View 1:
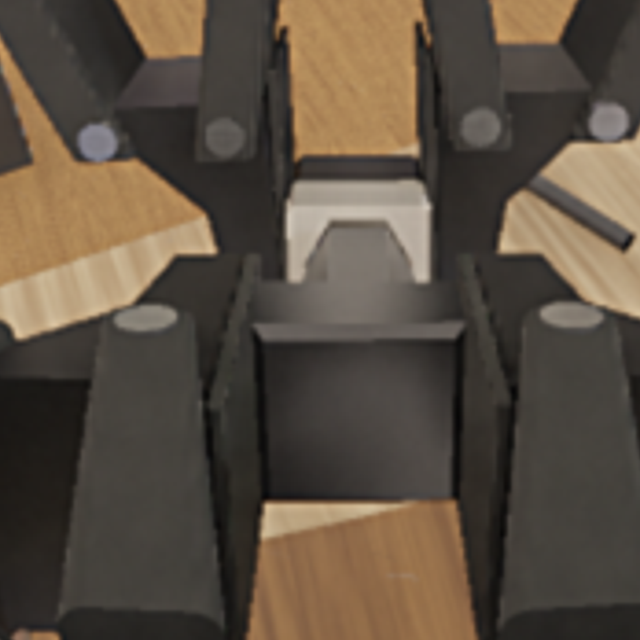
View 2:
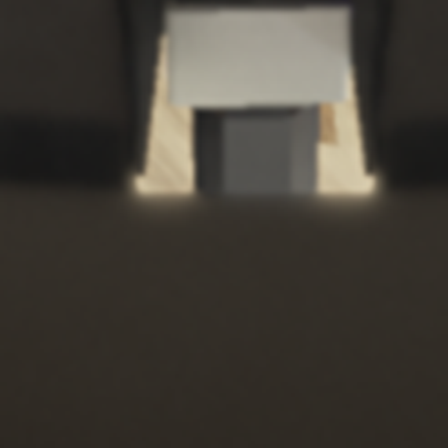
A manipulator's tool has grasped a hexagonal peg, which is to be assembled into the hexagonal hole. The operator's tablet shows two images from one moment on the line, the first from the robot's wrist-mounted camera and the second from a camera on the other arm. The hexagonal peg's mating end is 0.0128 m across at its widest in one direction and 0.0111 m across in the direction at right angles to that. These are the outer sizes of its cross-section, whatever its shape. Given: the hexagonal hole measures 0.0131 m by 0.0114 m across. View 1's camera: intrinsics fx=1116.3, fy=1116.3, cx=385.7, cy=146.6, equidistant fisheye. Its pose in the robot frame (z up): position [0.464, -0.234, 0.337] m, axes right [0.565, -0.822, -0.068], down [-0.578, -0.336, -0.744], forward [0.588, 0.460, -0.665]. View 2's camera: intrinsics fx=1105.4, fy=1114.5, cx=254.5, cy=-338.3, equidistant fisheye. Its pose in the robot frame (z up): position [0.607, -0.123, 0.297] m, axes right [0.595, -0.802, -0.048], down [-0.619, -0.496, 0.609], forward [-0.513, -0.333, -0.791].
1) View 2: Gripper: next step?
It's lined up and straight, so guide it straight in.
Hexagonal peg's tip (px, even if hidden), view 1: (358, 271)
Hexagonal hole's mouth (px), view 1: (358, 265)
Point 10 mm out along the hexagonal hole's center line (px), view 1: (358, 297)
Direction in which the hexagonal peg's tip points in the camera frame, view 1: [-0.03, -0.26, 0.97]
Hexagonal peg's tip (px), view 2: (255, 80)
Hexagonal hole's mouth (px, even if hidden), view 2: (255, 63)
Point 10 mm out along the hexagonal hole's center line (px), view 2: (255, 146)
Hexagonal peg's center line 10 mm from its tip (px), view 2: (255, 161)
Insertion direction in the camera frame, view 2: [0.00, -0.98, -0.19]
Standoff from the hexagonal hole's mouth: 0.0019 m
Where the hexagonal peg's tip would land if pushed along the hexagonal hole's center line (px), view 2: (255, 63)
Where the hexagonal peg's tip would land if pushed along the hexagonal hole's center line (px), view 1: (358, 265)
